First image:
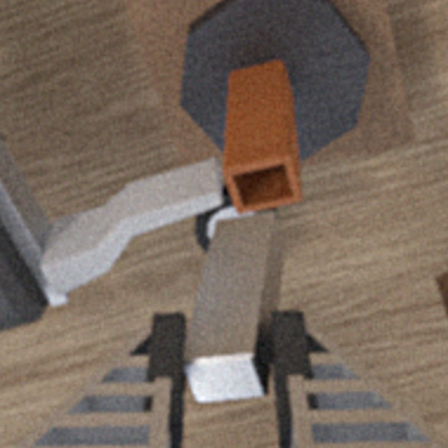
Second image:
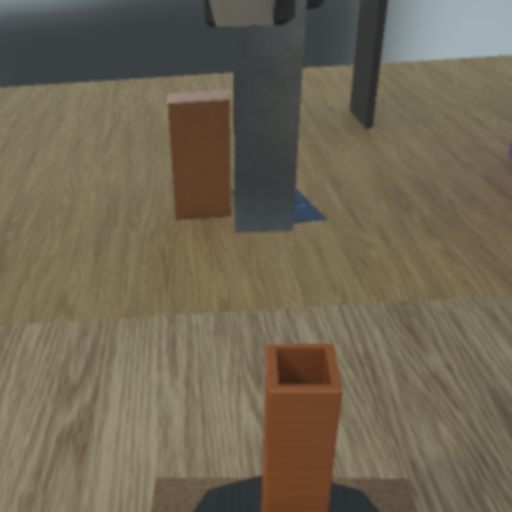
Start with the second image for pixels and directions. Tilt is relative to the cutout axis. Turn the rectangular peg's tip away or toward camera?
toward
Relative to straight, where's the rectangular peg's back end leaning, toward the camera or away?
It's leaning toward the camera.
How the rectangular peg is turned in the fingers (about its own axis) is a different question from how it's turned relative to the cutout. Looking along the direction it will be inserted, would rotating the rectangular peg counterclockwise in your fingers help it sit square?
No
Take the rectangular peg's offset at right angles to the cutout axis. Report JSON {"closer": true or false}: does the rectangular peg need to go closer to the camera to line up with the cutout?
{"closer": false}
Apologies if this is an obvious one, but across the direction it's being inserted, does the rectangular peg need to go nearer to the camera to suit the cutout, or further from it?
further
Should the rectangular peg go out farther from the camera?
Yes
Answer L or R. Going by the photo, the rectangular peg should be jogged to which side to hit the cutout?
R
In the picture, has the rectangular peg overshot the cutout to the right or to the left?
It has overshot to the left.
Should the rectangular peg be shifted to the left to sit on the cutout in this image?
No
